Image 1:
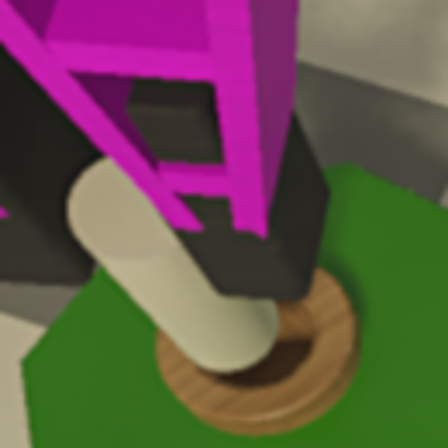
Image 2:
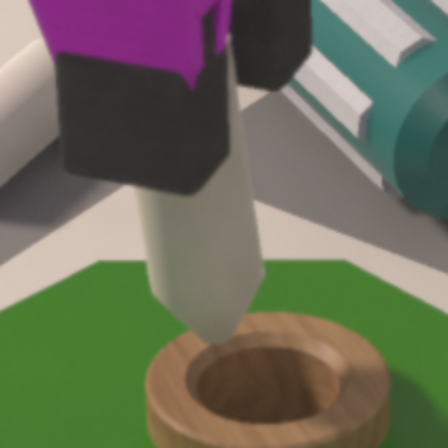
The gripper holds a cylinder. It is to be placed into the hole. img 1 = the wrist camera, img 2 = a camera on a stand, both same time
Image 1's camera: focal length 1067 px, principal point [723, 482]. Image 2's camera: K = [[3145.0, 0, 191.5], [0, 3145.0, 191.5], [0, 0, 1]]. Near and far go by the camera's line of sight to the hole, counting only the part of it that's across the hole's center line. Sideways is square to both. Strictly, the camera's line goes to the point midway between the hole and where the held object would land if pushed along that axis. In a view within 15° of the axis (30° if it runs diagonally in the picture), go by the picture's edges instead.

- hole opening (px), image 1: [254, 332]
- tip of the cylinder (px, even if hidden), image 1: [245, 347]
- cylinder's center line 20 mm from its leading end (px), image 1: [187, 272]
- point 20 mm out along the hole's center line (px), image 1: [193, 243]
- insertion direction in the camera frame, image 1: [-0.07, 0.36, 0.93]
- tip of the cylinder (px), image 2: [216, 334]
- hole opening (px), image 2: [267, 377]
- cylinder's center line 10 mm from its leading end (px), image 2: [203, 251]
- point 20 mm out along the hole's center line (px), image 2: [263, 206]
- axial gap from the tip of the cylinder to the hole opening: 5 mm
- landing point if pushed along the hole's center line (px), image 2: [218, 375]
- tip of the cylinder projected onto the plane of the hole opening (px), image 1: [259, 366]
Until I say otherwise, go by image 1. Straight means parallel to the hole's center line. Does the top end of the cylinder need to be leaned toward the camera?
No
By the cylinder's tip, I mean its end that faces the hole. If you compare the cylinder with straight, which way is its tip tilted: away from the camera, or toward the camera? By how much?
Away from the camera, 6 degrees
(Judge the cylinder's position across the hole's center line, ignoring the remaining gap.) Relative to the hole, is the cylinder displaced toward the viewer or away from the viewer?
Toward the viewer
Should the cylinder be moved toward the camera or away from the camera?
away from the camera
